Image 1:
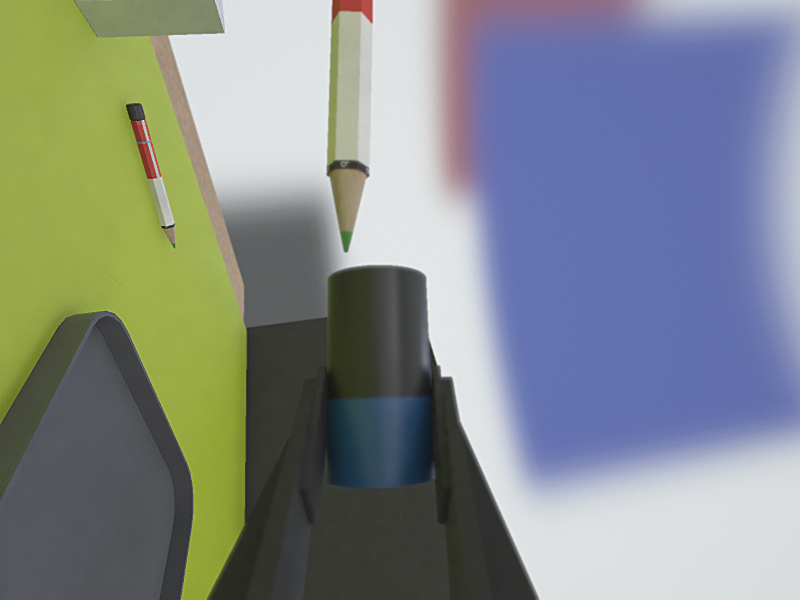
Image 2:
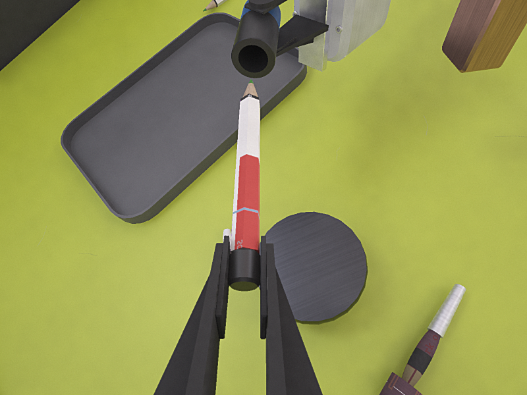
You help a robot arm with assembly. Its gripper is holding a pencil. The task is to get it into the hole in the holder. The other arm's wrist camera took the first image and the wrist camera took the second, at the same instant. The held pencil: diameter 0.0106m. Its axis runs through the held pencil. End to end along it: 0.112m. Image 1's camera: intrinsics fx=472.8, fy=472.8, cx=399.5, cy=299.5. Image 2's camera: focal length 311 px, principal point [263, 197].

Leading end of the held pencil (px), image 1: [345, 251]
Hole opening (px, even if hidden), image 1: [377, 278]
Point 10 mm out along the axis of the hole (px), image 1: [376, 238]
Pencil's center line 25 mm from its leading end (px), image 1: [348, 152]
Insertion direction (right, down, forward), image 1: [0.03, 0.98, -0.21]
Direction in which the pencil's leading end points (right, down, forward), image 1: [-0.01, 0.99, -0.11]
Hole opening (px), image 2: [253, 59]
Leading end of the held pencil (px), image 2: [251, 80]
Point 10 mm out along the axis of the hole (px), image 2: [250, 71]
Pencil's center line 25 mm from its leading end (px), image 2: [250, 110]
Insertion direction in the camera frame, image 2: [0.10, -0.83, 0.55]
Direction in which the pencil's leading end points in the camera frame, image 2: [0.00, -0.81, 0.59]
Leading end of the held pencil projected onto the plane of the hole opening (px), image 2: [252, 72]
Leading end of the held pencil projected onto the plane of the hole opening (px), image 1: [346, 280]
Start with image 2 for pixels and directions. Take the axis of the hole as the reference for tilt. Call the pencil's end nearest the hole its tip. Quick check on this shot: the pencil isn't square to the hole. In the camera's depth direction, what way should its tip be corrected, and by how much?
Toward the camera, 4.0°
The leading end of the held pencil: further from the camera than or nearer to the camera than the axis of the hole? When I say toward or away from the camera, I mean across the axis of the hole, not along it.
Further
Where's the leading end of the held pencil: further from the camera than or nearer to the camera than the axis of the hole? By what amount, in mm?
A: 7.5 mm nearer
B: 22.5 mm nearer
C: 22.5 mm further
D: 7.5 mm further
D
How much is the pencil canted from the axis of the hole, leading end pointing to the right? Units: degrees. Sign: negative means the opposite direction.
-5.0
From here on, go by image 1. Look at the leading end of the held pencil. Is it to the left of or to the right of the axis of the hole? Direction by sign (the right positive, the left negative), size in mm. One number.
-7.4
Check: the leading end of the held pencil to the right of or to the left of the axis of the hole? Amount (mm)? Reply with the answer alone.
Left, 7.4 mm
